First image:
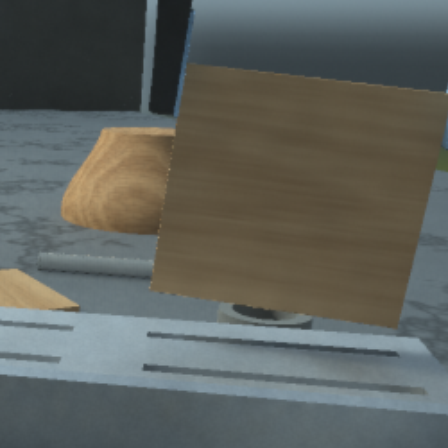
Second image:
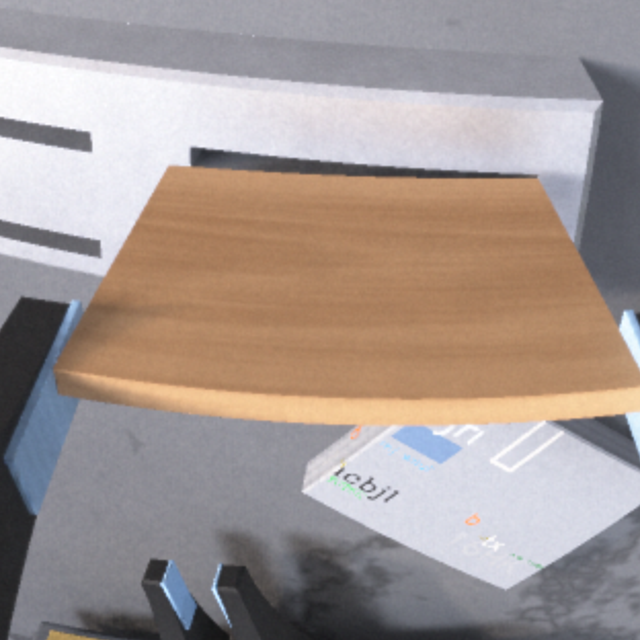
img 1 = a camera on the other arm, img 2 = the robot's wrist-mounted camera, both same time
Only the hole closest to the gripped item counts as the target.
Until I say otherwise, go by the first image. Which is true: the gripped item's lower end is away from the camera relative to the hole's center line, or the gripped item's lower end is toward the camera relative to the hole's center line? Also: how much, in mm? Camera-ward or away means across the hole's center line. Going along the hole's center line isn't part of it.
Away, 2.1 mm

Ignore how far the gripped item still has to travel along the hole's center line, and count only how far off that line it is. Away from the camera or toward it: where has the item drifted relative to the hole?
Away from it

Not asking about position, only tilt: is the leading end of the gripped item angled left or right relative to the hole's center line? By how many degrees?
Left, 5°

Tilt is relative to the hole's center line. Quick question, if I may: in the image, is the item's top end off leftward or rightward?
It is off 5° rightward.

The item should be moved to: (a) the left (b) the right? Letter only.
b

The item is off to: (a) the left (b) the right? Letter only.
a

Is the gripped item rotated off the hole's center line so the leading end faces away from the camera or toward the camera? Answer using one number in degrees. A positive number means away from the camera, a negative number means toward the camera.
-4
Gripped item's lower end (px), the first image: [269, 308]
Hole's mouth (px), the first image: [269, 344]
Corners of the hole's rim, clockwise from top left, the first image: [147, 331], [396, 351], [400, 357], [146, 337]
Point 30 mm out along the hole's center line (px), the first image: [283, 218]
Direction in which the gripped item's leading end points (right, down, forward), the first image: [-0.12, 0.96, 0.24]
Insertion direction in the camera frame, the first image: [-0.02, 0.96, 0.27]
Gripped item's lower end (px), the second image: [353, 185]
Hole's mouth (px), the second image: [360, 175]
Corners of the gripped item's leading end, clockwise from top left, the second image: [169, 164], [538, 177], [535, 197], [169, 184]
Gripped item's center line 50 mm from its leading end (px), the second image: [351, 395]
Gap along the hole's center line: 8.2 mm
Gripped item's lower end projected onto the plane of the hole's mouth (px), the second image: [358, 162]
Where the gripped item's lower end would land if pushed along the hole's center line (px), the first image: [266, 340]

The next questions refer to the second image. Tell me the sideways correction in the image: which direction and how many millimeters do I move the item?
Right, 0.8 mm

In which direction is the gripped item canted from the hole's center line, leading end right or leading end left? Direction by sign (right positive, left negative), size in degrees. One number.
-5
